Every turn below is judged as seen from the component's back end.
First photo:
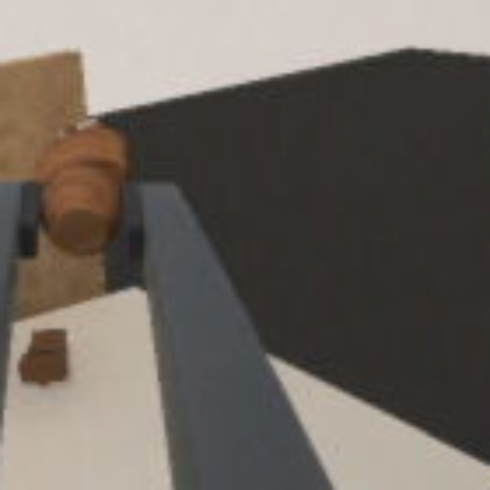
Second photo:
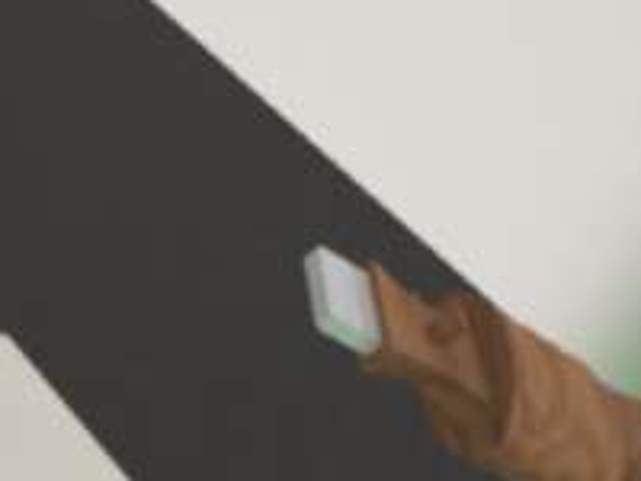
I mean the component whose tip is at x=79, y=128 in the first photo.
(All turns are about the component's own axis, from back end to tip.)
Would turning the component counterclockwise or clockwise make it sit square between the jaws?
clockwise
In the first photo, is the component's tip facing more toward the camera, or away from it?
away
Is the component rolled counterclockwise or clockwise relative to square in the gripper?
counterclockwise
